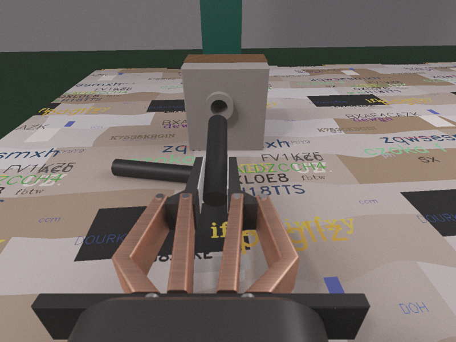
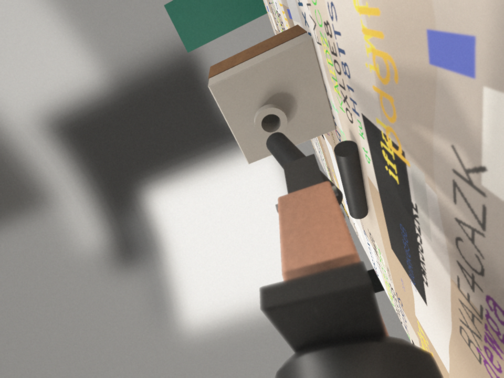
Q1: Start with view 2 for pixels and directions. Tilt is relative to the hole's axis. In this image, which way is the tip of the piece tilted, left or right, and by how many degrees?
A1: Left, 12 degrees

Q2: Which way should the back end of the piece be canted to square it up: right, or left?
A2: It should be canted left.

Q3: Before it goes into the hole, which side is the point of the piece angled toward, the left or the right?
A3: It's angled toward the left.
